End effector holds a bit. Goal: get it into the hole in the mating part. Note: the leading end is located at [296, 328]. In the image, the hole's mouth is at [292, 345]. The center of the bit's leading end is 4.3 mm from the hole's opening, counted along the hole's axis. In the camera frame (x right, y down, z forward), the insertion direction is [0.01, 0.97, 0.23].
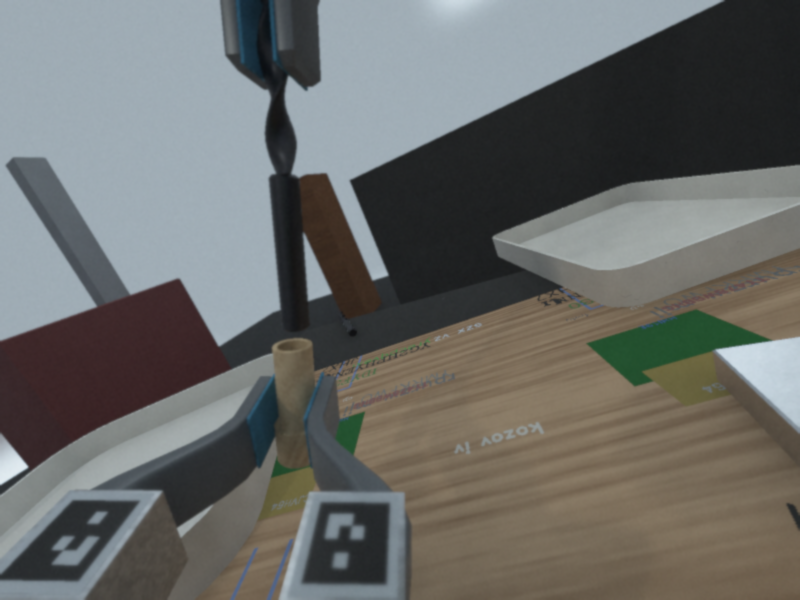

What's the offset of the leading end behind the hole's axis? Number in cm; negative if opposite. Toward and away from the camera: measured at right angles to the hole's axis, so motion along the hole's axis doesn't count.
+0.11
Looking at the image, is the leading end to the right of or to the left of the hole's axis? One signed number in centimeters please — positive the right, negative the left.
+0.13
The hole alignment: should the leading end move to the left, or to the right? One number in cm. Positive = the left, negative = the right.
+0.13
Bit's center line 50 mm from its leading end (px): [280, 128]
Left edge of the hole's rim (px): [277, 347]
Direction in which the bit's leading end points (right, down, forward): [0.01, 0.97, 0.23]
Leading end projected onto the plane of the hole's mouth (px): [297, 343]
